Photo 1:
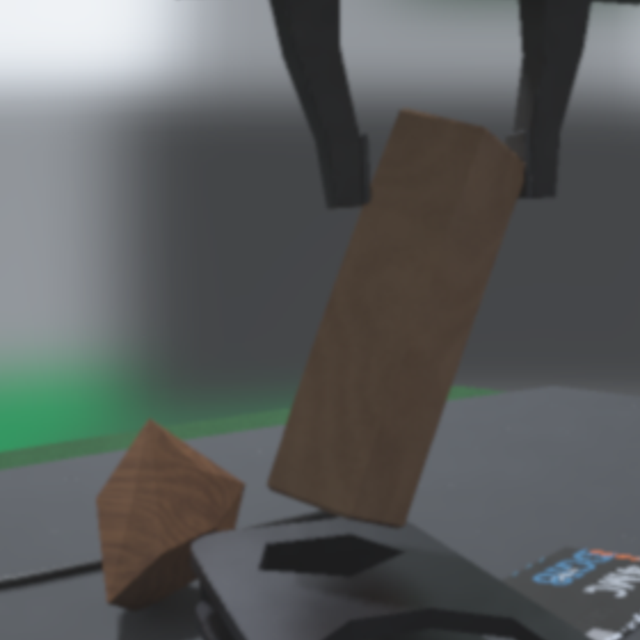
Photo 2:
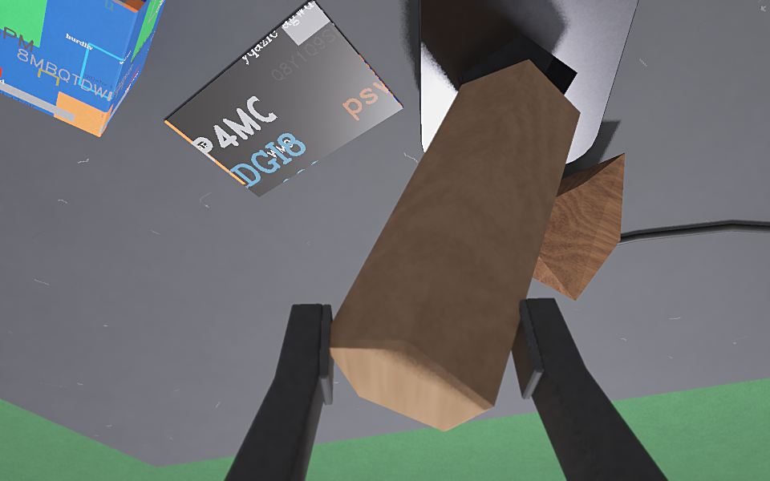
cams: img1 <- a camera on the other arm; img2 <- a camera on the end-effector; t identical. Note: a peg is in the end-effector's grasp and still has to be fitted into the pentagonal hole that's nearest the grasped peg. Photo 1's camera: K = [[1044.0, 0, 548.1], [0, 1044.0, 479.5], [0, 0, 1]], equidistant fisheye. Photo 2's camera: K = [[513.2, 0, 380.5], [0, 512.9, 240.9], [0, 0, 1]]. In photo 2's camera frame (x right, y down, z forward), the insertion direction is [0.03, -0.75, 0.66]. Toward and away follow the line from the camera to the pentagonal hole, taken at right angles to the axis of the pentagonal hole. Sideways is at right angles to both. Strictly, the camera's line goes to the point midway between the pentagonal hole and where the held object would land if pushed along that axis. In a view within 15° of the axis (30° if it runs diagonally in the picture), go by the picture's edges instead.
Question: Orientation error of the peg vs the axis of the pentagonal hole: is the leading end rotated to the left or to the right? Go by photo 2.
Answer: right
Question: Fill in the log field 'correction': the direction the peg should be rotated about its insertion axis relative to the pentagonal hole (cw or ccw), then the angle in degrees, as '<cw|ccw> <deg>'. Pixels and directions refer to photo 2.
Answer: ccw 4
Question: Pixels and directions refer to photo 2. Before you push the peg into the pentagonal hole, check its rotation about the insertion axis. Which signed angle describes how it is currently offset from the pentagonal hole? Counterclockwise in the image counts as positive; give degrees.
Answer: -4°
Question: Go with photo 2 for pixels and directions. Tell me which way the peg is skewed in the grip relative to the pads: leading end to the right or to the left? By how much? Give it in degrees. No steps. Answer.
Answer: 25 degrees right
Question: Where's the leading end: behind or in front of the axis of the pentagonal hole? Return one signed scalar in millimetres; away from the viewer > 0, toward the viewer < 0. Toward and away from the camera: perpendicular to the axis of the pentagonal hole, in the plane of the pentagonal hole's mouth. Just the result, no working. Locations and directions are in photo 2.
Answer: -1.2
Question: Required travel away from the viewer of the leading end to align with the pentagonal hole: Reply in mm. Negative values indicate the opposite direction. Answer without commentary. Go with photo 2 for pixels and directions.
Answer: 1.2
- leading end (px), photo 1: (329,506)
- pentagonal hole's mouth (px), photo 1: (326,554)
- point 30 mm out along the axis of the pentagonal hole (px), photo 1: (321,434)
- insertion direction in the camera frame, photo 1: [-0.01, 0.98, 0.22]
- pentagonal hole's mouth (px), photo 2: (514,92)
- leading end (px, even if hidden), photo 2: (516,111)
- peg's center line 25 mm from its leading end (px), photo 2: (495,163)
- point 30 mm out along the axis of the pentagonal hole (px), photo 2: (529,150)
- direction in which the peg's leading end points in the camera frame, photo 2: [0.39, -0.73, 0.56]
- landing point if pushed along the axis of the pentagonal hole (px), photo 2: (511,90)
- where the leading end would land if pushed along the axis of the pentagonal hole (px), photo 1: (331,555)
